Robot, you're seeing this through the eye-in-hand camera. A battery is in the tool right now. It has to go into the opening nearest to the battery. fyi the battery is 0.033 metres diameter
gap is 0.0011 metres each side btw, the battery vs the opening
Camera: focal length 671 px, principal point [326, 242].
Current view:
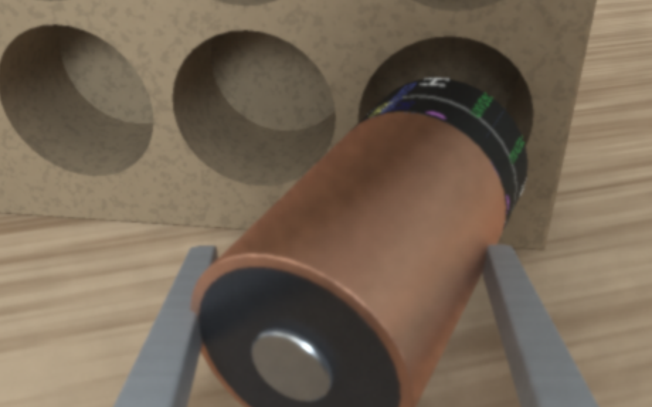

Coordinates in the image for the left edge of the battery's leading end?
[366, 149]
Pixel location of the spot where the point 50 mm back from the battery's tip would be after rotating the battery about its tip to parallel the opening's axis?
[442, 329]
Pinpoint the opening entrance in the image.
[443, 122]
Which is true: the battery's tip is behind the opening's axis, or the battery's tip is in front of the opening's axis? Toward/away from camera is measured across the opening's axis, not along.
behind
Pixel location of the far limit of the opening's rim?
[443, 196]
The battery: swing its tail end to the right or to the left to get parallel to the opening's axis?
right
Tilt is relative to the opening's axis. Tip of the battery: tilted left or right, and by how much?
Right by 18.3°
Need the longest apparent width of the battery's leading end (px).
168 px
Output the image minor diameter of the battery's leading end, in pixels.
145 px
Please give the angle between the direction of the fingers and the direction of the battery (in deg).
25.6 degrees
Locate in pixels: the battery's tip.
[442, 158]
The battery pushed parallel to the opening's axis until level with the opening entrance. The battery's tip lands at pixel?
[442, 138]
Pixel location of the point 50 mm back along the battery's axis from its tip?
[330, 311]
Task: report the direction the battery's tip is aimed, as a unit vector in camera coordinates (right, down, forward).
[0.44, -0.52, 0.73]
